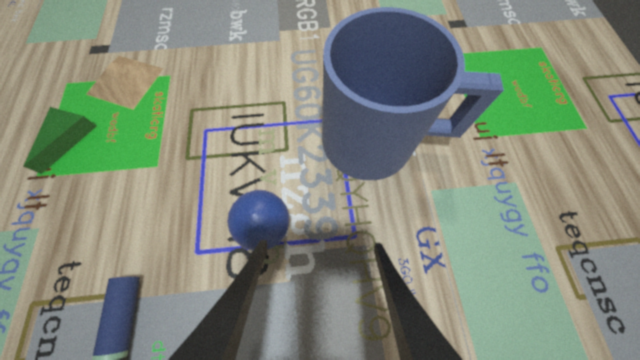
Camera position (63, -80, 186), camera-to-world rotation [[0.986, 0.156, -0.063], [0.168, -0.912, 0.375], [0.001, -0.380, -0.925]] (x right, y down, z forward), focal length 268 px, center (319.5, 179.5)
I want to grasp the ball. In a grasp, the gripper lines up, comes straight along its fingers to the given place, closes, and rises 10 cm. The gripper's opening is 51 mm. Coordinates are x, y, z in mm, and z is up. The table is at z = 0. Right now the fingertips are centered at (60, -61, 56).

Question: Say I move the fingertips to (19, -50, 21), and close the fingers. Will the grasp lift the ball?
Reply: Yes.

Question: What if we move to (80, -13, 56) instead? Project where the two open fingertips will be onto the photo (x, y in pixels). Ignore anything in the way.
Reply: (324, 162) and (419, 164)
